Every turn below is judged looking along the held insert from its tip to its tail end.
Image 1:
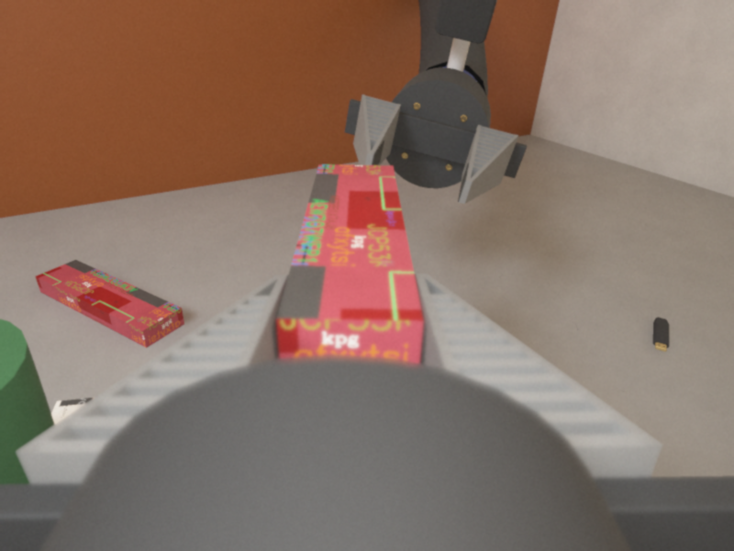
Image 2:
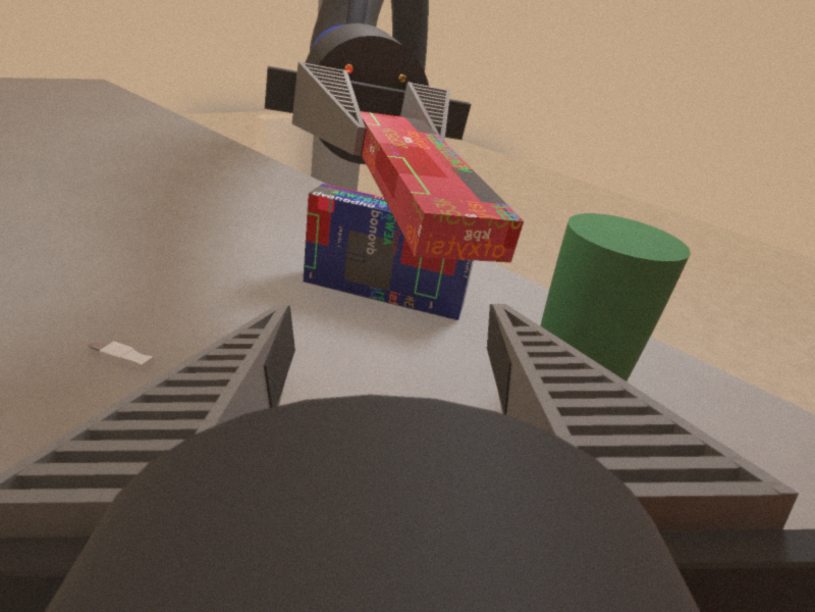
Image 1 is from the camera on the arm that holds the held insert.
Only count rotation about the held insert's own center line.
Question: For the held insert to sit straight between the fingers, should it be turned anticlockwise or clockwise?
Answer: clockwise
